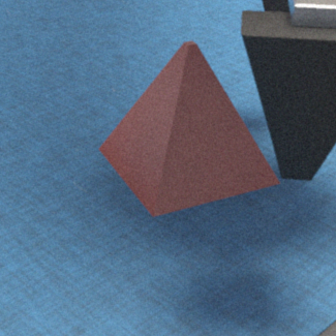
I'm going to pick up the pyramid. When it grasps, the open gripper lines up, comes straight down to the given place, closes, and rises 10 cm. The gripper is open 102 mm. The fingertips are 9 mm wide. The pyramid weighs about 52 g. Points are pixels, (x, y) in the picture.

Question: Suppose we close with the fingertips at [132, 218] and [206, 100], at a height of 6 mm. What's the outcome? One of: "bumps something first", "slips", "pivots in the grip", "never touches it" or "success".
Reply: slips
